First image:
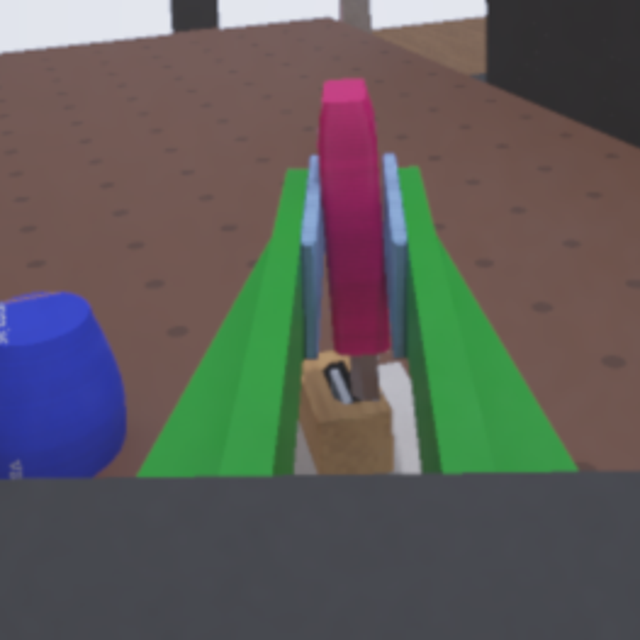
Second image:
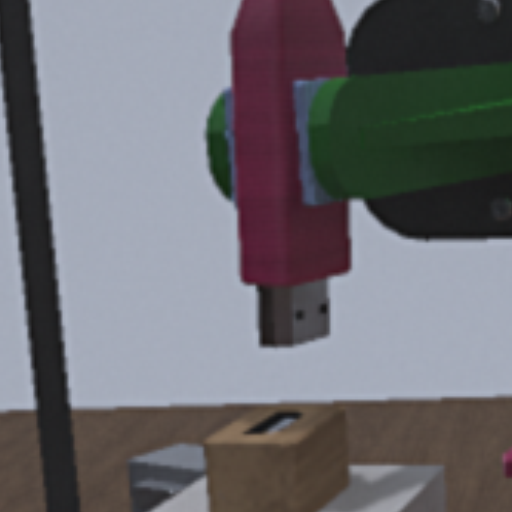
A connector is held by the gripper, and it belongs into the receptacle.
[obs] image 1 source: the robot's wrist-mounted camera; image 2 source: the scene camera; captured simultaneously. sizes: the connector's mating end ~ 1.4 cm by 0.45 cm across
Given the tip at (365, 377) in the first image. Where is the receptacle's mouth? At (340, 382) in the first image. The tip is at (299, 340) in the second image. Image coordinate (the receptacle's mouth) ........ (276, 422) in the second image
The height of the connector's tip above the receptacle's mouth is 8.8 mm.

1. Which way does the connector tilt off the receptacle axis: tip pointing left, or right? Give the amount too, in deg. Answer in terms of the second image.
left, 2.0 deg
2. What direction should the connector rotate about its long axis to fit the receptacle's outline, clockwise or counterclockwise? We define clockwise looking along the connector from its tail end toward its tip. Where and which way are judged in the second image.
counterclockwise
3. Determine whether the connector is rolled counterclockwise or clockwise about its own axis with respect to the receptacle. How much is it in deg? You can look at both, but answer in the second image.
clockwise, 14.1 deg
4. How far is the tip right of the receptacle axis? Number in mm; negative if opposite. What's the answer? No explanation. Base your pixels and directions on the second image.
4
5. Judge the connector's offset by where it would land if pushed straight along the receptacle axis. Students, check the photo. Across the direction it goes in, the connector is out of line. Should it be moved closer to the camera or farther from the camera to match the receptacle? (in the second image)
Closer
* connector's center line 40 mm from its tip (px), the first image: (348, 146)
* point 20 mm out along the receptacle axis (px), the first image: (336, 278)
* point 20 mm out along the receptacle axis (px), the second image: (266, 276)
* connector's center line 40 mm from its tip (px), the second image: (289, 55)
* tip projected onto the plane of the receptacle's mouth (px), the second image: (303, 400)
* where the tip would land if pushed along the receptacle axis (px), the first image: (367, 426)
